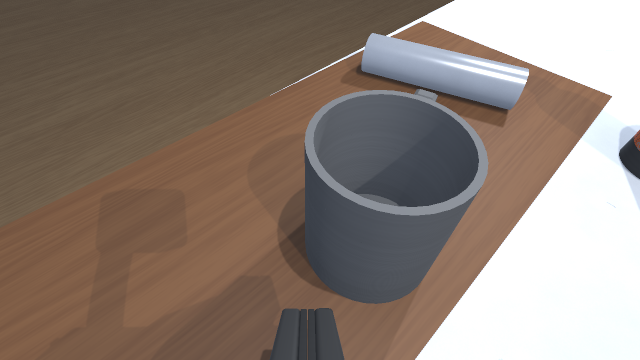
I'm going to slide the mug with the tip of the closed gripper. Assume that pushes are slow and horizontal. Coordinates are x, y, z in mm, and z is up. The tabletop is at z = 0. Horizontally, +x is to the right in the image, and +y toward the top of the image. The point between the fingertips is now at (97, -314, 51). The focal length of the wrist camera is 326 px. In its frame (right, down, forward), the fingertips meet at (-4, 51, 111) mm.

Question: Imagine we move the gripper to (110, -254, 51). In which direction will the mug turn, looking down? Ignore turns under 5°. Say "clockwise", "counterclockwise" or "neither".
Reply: clockwise
